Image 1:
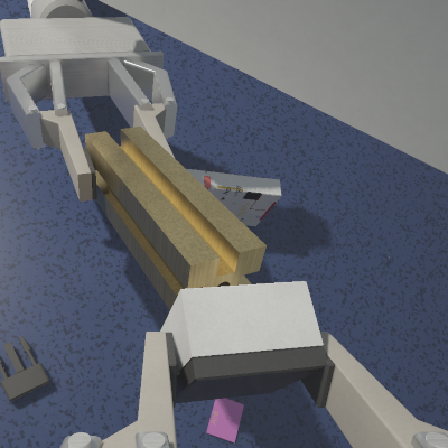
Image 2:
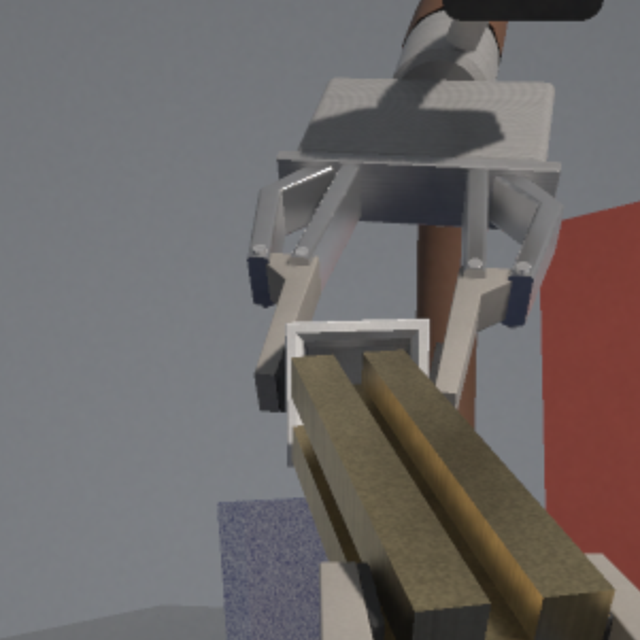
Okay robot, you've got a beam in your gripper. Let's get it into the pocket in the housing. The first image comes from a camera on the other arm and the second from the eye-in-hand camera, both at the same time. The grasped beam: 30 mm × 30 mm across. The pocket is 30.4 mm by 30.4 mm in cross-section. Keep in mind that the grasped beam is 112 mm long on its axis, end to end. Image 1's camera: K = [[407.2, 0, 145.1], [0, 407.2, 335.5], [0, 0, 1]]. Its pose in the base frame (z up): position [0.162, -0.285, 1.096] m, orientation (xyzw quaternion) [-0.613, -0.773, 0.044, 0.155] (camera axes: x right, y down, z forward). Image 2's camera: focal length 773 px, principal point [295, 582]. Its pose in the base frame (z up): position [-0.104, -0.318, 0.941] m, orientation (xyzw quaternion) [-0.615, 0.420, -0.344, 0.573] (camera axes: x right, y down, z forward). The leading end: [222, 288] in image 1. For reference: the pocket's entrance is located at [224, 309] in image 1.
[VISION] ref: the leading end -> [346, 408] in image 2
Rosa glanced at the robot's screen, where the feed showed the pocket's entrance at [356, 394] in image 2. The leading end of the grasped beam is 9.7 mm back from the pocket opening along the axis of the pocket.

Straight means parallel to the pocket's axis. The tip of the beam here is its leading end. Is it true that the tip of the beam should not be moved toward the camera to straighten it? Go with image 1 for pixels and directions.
Yes
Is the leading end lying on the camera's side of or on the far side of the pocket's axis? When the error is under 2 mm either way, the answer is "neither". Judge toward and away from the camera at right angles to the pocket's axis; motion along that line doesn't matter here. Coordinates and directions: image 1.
far side
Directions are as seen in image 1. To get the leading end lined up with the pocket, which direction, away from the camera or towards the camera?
towards
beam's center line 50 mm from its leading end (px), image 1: [163, 218]
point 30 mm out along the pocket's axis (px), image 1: [209, 234]
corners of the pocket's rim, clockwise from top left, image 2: [302, 340], [411, 337], [410, 448], [303, 449]
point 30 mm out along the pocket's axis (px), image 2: [353, 387]
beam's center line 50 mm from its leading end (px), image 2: [395, 493]
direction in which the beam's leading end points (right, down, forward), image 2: [-0.16, -0.56, 0.82]
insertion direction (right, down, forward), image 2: [0.10, -0.18, 0.98]
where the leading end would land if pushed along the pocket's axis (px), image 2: [347, 409]
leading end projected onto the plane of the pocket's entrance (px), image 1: [227, 313]
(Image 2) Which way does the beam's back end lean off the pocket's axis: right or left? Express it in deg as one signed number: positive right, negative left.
14
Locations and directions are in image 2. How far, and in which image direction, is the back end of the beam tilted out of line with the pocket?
14° to the right
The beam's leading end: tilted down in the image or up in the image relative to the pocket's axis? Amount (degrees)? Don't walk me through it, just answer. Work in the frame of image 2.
up, 23°
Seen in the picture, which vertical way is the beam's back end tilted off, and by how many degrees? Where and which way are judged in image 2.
Down, 23°
